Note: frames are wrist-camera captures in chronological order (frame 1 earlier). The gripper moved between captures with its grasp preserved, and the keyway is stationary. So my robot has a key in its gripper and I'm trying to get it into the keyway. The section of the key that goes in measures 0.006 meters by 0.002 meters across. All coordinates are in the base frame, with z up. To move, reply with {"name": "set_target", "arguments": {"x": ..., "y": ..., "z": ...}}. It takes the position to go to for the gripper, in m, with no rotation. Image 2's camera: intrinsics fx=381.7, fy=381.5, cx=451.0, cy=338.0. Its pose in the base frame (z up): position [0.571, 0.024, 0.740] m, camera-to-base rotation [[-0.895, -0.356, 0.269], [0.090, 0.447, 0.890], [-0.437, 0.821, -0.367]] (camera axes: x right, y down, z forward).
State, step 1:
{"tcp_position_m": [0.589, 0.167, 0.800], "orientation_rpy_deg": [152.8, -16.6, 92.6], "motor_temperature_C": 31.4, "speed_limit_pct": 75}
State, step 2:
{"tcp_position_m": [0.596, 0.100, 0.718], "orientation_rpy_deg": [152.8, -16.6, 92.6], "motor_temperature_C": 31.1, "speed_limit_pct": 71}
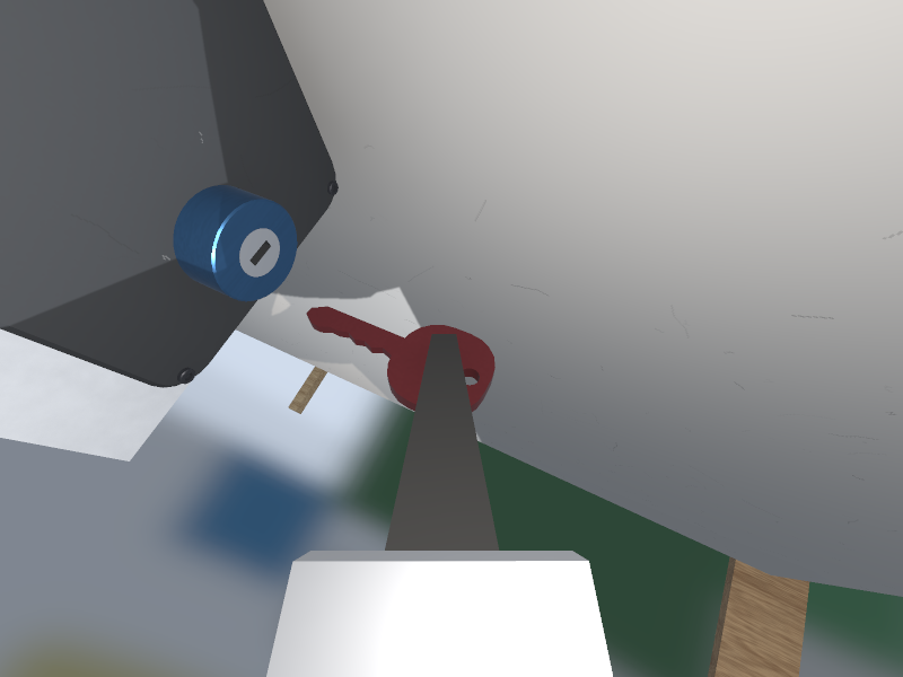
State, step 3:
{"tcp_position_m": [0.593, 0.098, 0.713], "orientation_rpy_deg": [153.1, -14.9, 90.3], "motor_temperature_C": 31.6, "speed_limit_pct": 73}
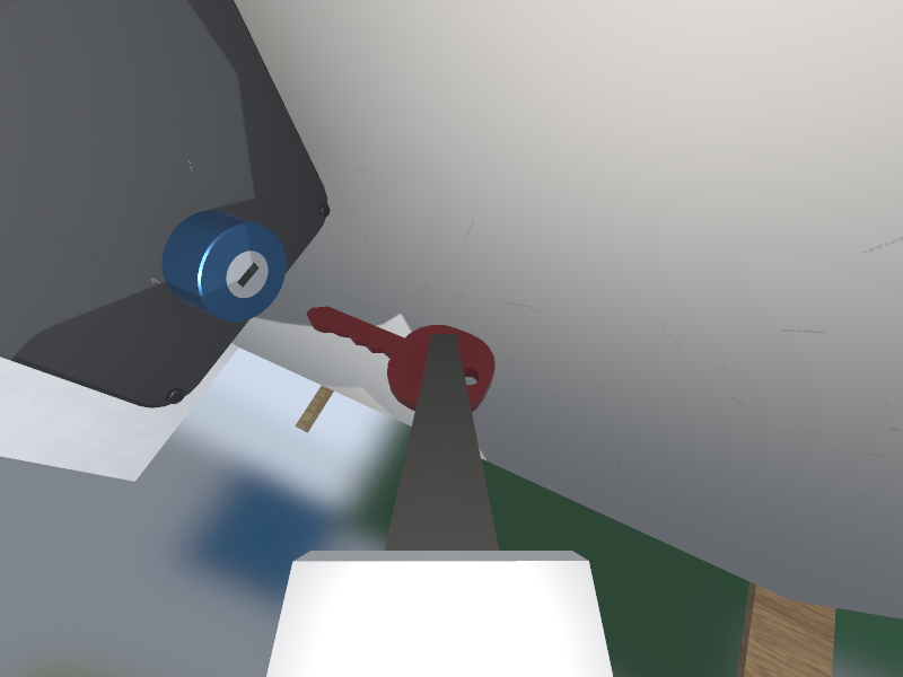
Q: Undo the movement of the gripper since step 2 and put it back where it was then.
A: {"name": "set_target", "arguments": {"x": 0.596, "y": 0.100, "z": 0.718}}
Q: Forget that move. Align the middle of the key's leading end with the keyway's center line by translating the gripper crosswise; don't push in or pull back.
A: {"name": "set_target", "arguments": {"x": 0.593, "y": 0.098, "z": 0.710}}
